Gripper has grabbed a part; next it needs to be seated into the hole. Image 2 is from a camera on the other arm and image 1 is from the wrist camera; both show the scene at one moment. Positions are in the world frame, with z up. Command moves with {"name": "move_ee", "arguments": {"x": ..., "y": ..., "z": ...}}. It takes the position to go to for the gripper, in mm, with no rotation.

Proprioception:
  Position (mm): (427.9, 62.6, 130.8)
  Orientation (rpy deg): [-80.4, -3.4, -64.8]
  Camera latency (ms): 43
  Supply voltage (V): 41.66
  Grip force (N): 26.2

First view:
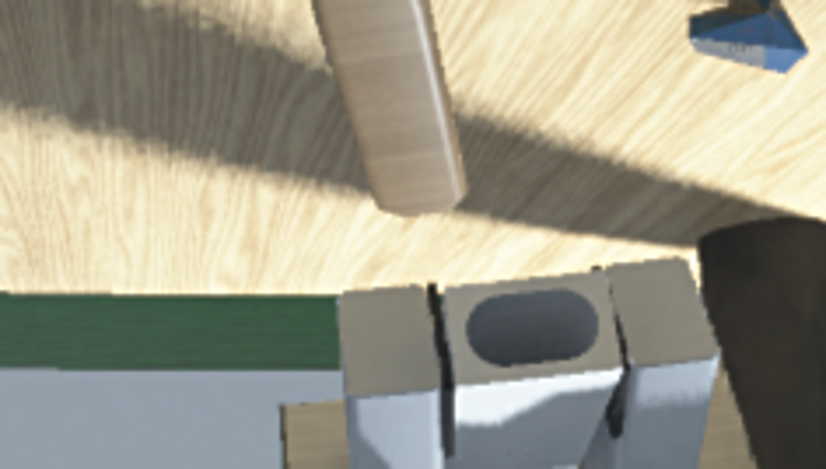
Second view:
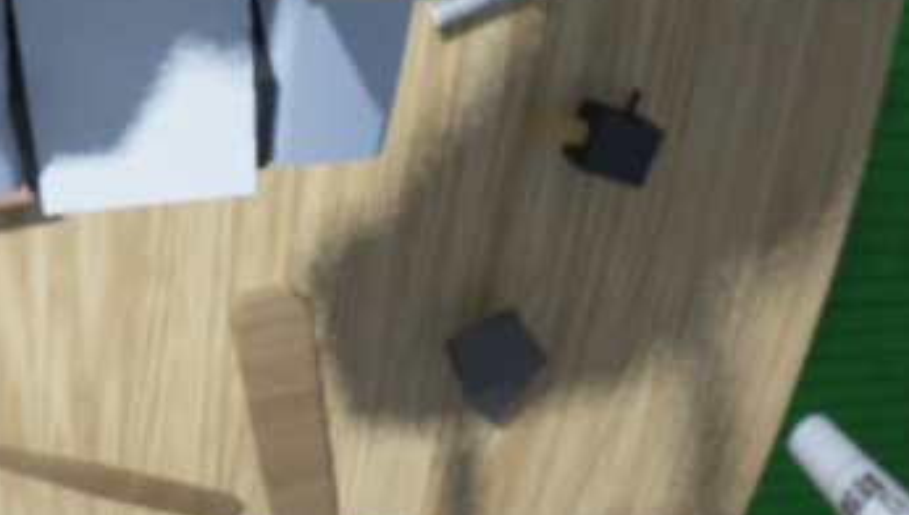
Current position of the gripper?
(427.9, 62.6, 130.8)
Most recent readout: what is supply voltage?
41.66 V
